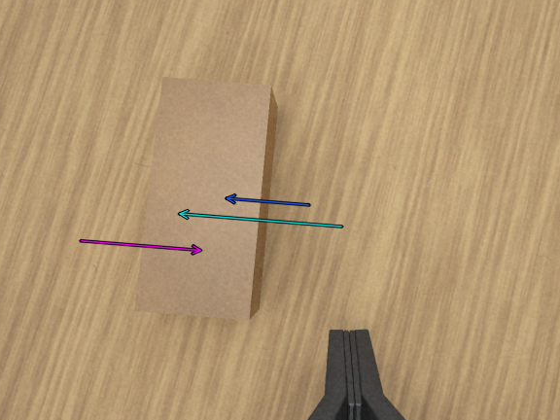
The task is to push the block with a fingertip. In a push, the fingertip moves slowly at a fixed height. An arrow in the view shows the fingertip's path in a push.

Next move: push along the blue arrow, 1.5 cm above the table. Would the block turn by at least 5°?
No
